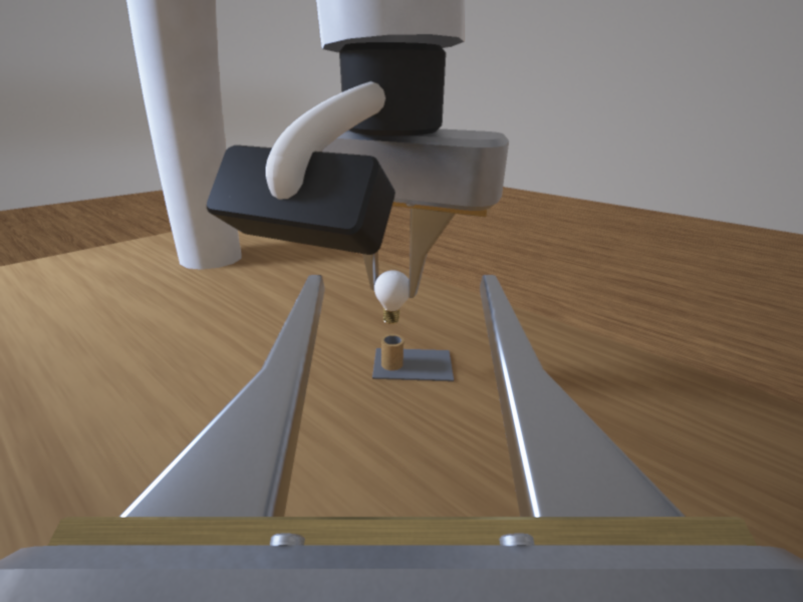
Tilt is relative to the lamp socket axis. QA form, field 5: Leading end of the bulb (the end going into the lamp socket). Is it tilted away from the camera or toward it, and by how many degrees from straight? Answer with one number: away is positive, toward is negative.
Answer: 7°
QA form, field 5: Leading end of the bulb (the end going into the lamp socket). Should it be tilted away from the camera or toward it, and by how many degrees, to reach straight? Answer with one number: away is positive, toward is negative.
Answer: -7°
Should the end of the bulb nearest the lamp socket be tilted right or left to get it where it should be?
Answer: right
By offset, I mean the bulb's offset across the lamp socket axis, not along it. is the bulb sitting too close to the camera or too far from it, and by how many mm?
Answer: too close to the camera, 4.6 mm
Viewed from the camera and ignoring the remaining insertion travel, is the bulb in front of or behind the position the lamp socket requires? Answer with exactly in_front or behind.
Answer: in_front
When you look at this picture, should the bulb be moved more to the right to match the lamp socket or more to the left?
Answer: right
